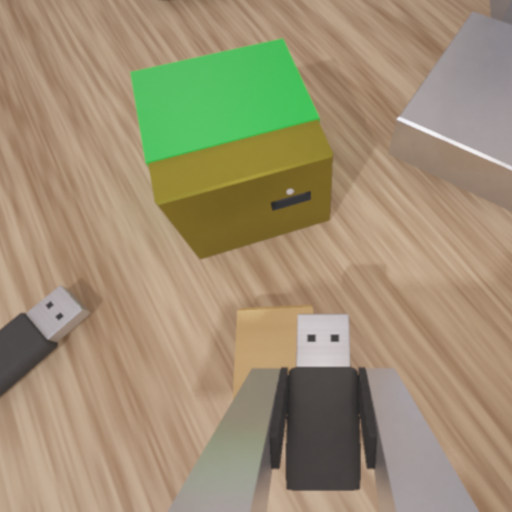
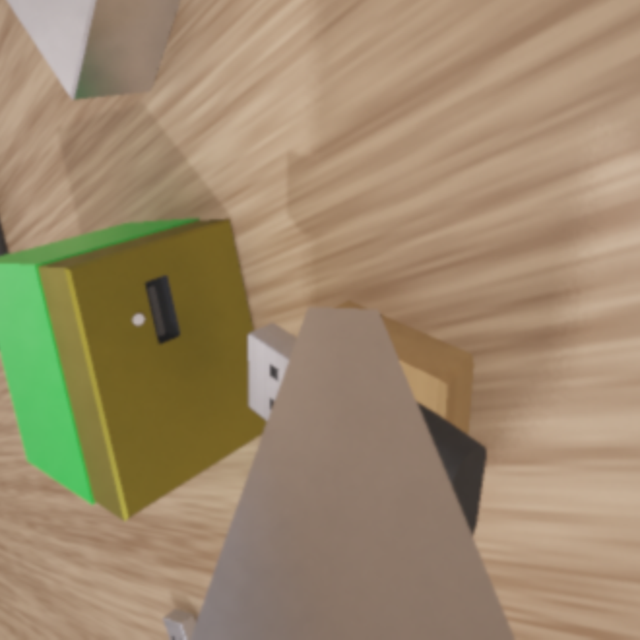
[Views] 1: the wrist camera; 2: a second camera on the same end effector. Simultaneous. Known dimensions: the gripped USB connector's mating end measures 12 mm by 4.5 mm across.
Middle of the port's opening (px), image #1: (291, 201)
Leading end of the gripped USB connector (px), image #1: (323, 316)
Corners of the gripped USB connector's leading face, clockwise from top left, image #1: (297, 313), (348, 313), (347, 318), (298, 318)
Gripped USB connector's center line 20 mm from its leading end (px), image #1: (323, 408)
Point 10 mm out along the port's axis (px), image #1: (301, 228)
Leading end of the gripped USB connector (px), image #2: (260, 363)
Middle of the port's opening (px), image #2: (163, 309)
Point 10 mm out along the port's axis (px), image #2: (191, 313)
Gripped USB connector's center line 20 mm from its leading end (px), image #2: (364, 437)
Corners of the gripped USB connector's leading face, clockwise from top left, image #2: (247, 332), (273, 321), (272, 392), (247, 406)
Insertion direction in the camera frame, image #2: [-0.70, 0.09, 0.71]
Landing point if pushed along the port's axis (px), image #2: (134, 337)
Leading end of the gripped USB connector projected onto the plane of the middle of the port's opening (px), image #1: (279, 191)
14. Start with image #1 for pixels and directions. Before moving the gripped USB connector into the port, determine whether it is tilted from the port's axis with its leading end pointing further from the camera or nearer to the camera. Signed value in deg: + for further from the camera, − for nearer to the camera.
3
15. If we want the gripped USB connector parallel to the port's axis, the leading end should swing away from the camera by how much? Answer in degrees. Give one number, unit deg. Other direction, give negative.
-3
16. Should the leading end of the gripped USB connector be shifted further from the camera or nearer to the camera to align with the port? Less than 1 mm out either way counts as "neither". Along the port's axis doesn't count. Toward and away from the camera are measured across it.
Further
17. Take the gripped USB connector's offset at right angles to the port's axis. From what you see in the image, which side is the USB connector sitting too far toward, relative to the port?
The left
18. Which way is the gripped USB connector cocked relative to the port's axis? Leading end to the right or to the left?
Right
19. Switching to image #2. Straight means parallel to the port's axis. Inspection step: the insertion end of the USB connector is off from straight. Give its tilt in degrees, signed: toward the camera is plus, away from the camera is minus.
8°
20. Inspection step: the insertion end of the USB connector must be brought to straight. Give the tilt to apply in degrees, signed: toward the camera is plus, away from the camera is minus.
-8°
